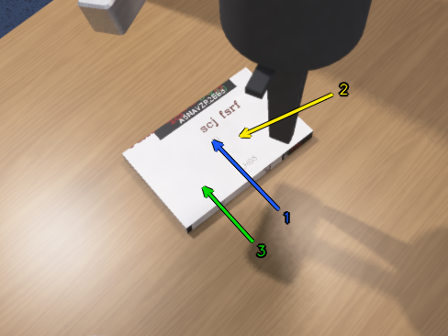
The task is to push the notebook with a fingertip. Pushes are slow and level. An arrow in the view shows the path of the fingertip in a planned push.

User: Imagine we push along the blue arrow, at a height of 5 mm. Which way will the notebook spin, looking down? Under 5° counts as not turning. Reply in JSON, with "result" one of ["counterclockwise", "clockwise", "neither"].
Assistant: {"result": "neither"}
